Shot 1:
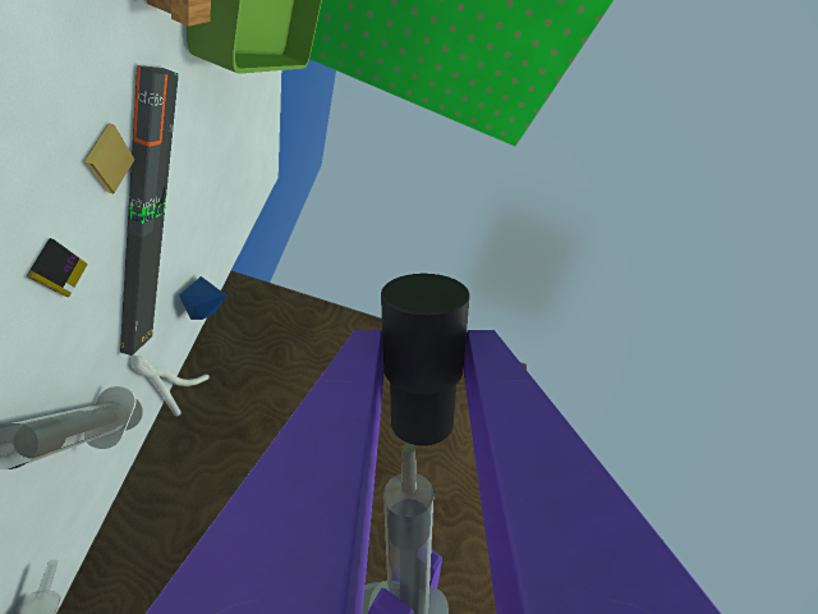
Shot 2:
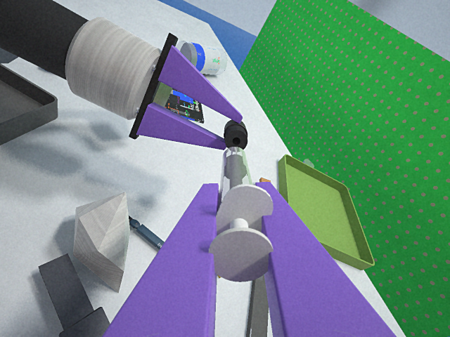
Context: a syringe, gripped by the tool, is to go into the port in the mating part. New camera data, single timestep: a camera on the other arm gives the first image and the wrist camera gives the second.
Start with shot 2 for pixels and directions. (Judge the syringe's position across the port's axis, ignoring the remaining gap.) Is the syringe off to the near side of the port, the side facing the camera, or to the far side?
far

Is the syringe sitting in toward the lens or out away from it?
out

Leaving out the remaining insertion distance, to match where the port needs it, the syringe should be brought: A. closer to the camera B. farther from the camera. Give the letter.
A

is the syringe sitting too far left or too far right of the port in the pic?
too far left

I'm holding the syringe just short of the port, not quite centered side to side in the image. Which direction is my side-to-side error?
Leftward.
